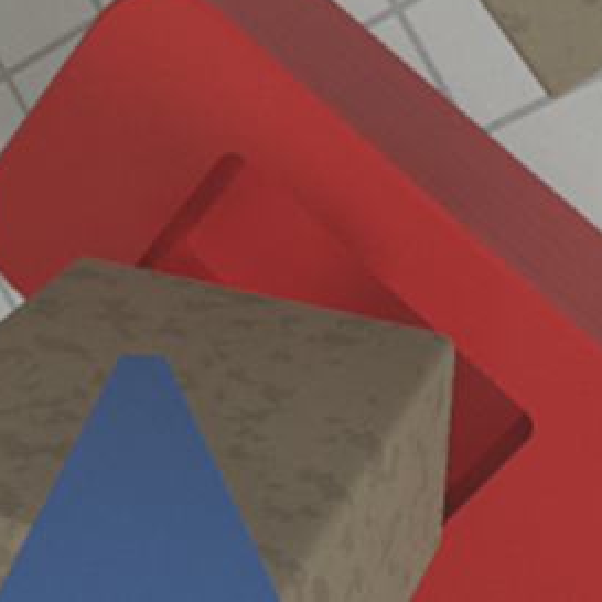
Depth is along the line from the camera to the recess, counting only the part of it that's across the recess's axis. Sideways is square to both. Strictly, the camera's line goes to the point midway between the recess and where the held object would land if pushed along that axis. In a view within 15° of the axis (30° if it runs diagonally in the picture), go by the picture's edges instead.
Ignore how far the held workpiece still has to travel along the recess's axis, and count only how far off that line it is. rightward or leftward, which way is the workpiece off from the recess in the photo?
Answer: leftward

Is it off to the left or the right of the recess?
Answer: left

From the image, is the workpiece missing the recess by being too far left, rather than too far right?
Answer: Yes

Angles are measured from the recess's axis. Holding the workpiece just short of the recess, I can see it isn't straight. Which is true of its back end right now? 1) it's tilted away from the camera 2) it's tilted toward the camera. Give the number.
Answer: 1

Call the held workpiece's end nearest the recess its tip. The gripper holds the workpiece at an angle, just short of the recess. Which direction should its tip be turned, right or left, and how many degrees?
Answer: Right, 2 degrees

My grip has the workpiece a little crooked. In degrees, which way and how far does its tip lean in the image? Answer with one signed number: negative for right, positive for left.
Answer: 2°

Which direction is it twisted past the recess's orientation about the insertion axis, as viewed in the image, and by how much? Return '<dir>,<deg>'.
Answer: counterclockwise,34

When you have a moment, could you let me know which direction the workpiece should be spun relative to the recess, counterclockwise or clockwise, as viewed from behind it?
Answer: Clockwise

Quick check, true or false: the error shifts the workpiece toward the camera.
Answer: False
